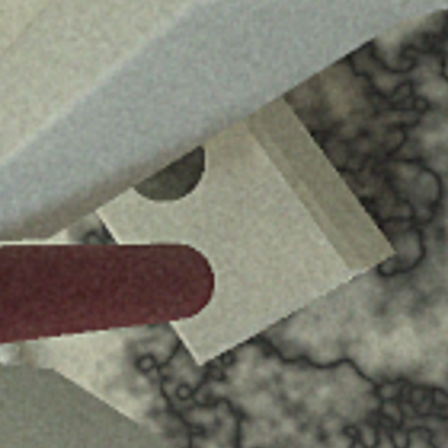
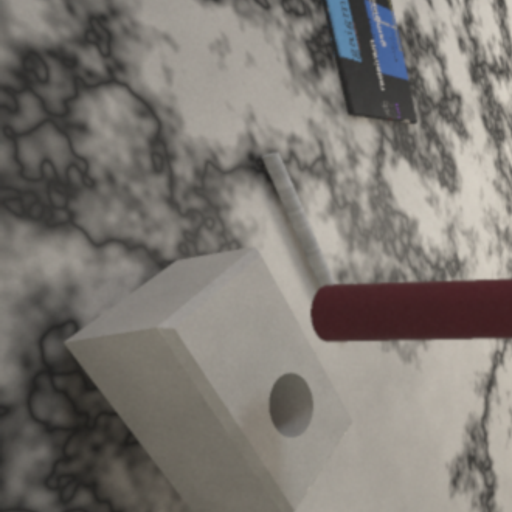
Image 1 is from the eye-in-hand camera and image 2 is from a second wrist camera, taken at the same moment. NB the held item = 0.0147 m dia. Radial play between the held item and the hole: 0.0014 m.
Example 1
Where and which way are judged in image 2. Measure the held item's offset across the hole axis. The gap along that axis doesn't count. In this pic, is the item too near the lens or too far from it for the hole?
Too near
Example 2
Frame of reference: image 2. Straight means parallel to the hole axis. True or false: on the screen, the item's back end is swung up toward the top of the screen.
False
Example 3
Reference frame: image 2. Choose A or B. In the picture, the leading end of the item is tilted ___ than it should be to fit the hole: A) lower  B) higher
B
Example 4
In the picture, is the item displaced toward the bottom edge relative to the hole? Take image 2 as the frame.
No
